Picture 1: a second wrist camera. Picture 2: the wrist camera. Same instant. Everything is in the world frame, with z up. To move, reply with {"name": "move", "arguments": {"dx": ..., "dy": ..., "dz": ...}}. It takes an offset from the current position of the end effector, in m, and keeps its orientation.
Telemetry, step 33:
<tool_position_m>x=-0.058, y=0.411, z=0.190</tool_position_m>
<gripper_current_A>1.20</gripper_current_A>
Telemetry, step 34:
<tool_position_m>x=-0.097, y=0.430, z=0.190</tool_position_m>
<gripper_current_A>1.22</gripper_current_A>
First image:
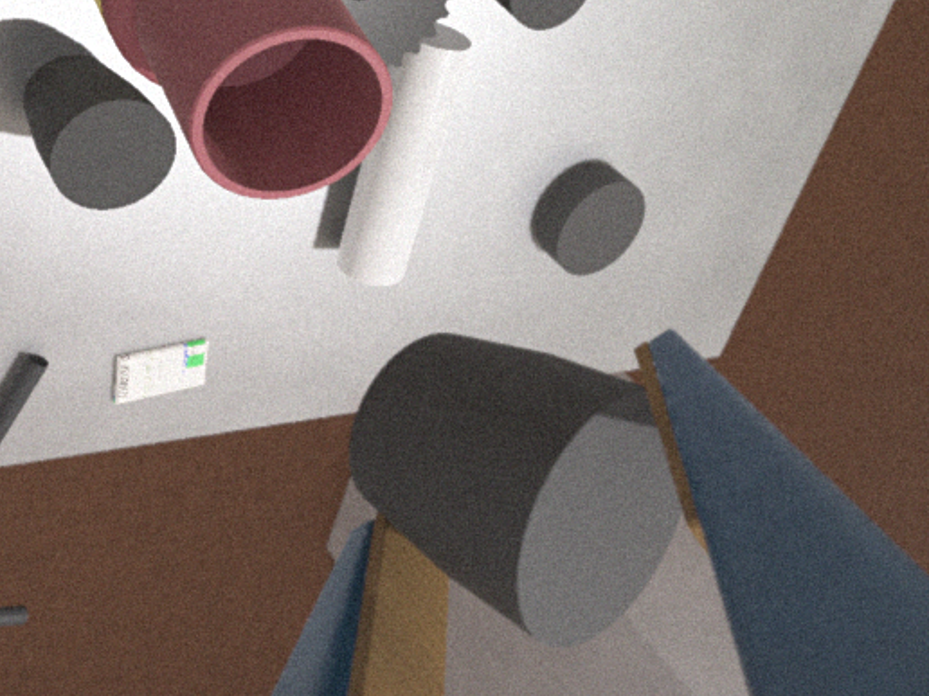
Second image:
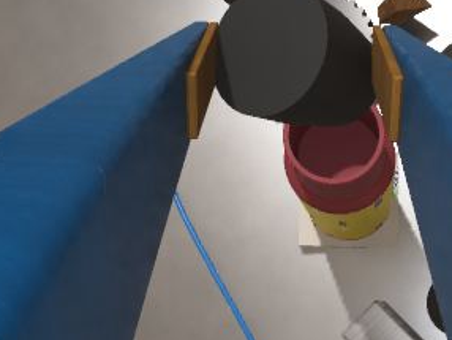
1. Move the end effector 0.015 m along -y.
{"name": "move", "arguments": {"dx": 0.000, "dy": -0.015, "dz": 0.000}}
